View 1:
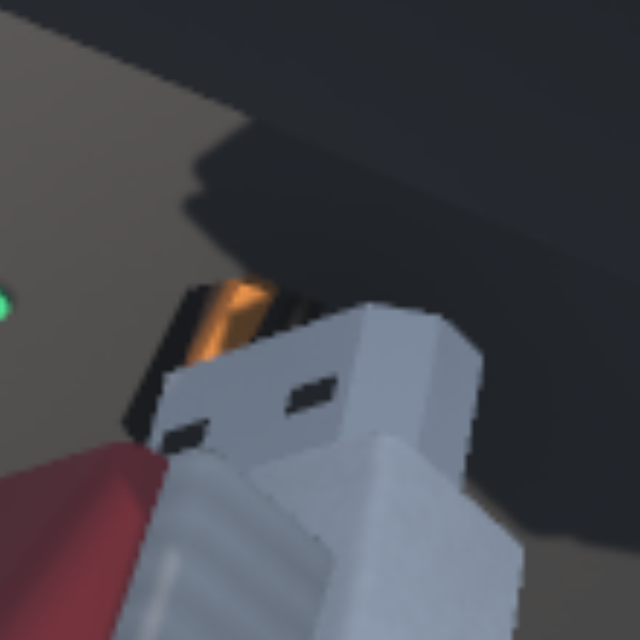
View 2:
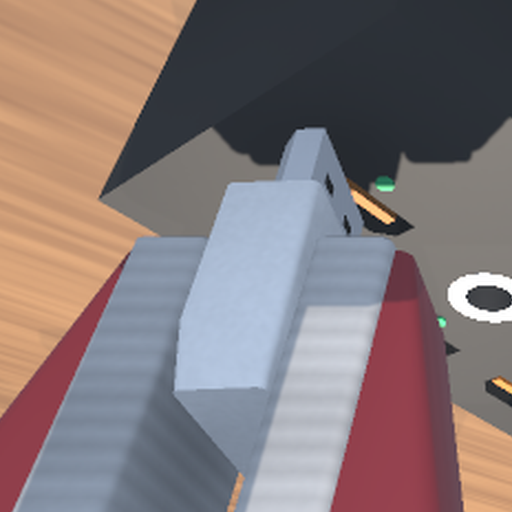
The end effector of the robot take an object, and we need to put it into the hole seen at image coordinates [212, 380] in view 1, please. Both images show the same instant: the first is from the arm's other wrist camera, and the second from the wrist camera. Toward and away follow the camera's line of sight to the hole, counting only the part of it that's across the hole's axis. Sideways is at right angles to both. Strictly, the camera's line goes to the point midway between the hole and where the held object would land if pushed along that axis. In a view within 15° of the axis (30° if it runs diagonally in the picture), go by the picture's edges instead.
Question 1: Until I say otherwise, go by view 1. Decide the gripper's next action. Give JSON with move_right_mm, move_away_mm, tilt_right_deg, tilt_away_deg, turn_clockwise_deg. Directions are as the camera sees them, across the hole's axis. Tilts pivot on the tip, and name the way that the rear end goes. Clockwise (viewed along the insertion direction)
{"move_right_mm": -3.2, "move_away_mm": 5.1, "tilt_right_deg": -2, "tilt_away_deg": 0, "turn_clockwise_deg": -33}
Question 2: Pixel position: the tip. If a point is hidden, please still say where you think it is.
[305, 367]
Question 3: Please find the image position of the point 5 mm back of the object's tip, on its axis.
[283, 464]
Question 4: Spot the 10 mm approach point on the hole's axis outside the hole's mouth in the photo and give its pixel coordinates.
[153, 570]
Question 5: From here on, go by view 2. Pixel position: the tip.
[324, 177]
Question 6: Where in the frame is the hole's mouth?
[352, 200]
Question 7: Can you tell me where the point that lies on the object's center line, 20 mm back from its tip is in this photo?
[282, 334]
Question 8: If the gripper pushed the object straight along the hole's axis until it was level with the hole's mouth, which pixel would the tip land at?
[328, 163]
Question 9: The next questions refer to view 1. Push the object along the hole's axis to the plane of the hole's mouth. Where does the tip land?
[315, 330]
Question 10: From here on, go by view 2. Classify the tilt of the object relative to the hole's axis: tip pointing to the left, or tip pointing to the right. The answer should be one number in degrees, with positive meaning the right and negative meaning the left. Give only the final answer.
-1
